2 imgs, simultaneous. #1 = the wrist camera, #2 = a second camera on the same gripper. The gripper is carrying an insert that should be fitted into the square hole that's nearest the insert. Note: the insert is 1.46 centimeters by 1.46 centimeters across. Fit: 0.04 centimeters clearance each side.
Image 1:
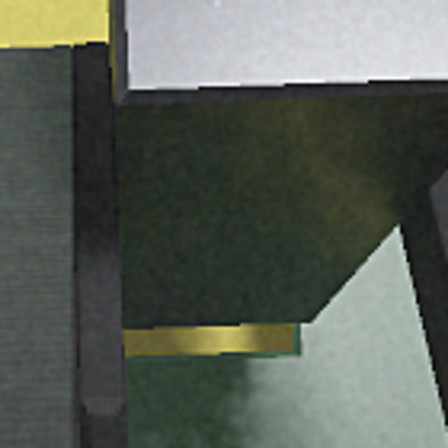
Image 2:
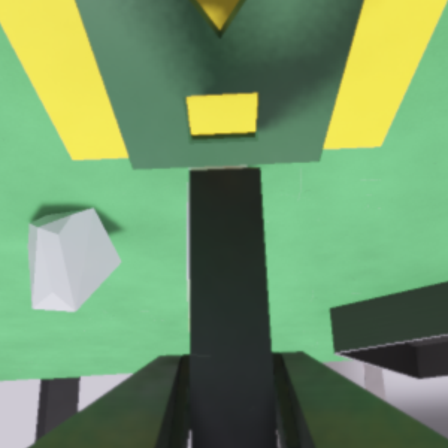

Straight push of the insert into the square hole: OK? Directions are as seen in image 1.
Yes. It's lined up and straight, so guide it straight in.
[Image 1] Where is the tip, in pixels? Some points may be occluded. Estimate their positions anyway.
(209, 231)
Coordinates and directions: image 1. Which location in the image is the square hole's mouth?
(199, 262)
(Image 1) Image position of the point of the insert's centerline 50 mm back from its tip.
(262, 53)
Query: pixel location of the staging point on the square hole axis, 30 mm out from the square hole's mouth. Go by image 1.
(219, 194)
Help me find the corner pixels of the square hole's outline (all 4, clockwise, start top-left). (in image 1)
(105, 177), (285, 171), (294, 349), (112, 355)
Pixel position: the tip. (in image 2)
(225, 185)
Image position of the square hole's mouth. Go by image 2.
(222, 120)
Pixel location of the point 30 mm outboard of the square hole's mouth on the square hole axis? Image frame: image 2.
(226, 240)
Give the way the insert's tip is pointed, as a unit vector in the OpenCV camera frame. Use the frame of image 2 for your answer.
[-0.02, -0.94, 0.34]
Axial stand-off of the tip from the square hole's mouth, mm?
17.3 mm
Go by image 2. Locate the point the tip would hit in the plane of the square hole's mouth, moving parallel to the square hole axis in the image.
(222, 119)
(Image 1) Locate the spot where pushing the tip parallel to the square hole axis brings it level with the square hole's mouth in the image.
(199, 266)
